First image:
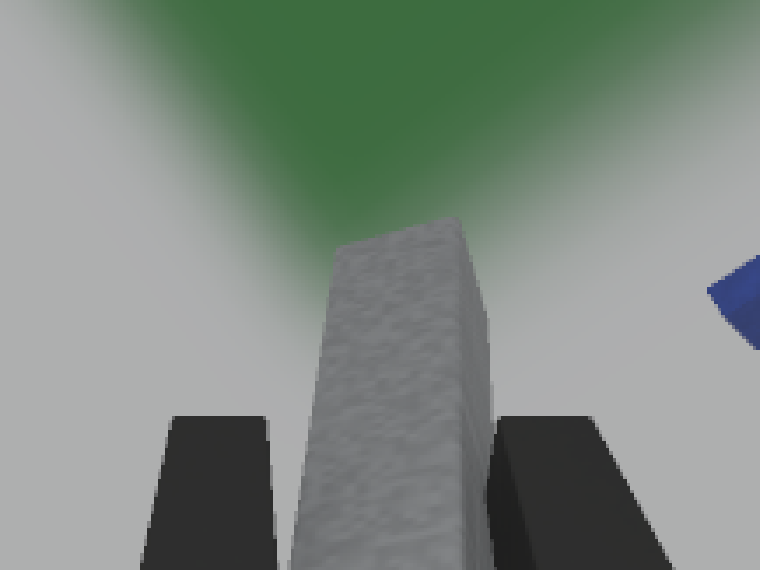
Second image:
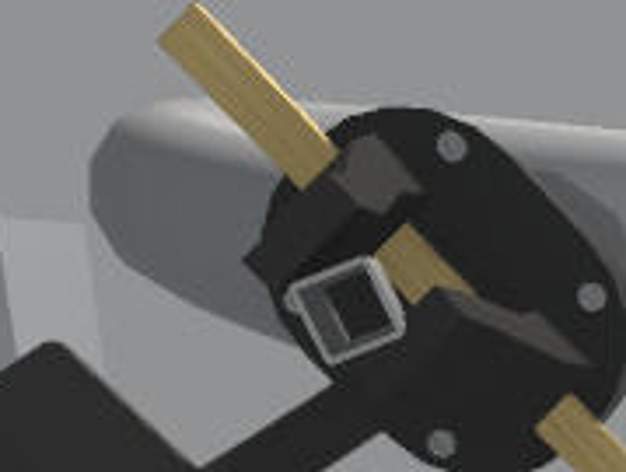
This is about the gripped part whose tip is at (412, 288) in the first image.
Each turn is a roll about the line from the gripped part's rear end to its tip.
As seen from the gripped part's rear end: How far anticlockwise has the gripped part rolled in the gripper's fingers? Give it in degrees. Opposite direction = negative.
20
